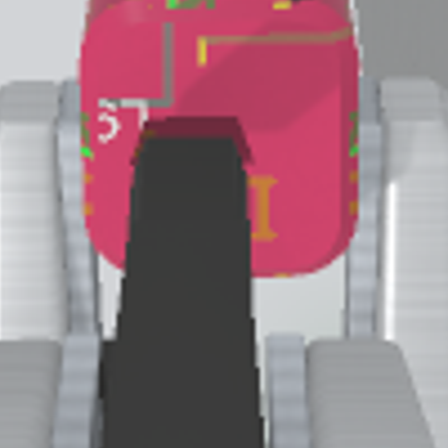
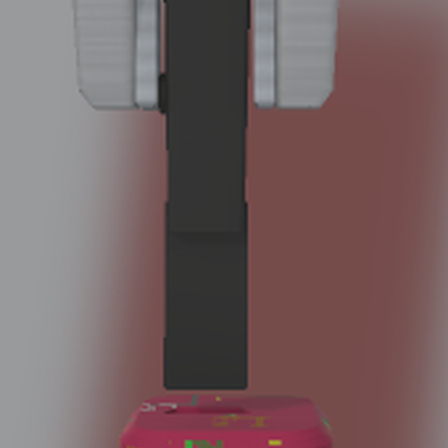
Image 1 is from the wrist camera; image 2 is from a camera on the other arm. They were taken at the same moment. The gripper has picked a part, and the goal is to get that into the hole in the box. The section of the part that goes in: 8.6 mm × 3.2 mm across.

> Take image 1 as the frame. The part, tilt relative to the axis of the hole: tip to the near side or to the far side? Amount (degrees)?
0°
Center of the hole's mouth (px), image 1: (192, 141)
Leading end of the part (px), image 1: (189, 154)
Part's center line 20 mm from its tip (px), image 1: (187, 287)
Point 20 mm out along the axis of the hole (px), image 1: (189, 270)
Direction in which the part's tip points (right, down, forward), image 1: [0.02, -0.24, 0.97]
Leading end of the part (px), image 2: (206, 387)
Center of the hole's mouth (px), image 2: (207, 410)
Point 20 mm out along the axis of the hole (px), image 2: (208, 218)
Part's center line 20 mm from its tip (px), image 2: (207, 195)
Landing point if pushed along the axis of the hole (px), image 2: (206, 410)
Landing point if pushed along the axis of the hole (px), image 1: (189, 140)
